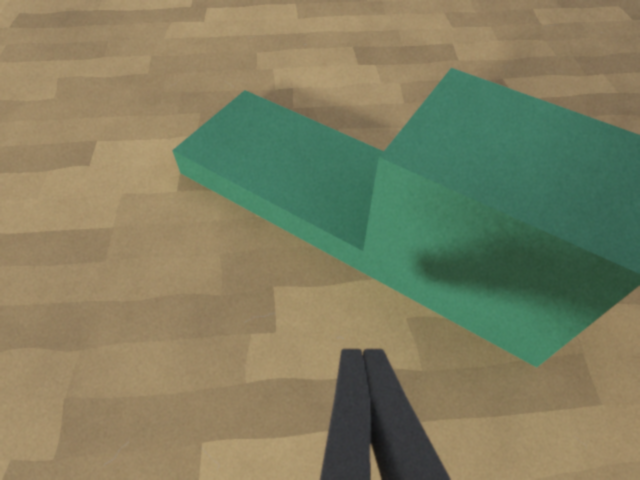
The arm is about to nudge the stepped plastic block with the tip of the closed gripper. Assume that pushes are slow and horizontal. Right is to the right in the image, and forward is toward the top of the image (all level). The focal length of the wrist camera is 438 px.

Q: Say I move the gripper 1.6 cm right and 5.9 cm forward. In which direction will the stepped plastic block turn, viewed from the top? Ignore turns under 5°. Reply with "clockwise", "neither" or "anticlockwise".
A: clockwise
